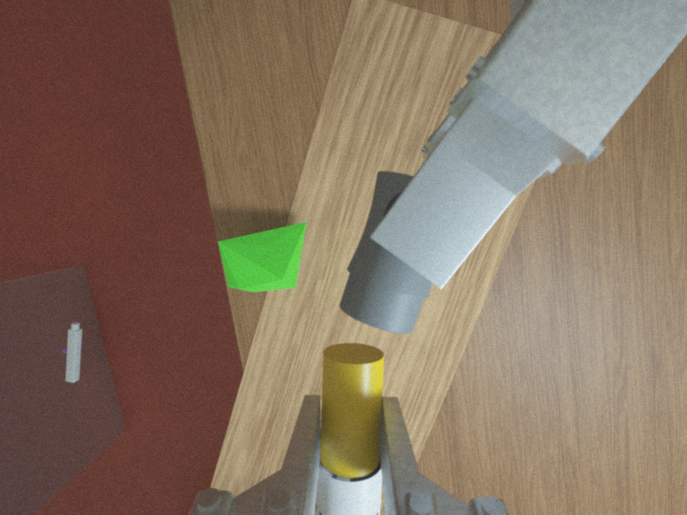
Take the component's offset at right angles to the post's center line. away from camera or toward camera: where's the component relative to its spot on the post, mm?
toward camera, 3.3 mm
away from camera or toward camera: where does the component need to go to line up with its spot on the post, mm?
away from camera, 3.3 mm
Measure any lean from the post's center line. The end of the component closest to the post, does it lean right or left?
It leans left.
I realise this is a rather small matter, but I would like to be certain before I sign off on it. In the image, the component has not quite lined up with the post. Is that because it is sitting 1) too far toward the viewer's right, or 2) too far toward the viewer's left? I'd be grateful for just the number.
1
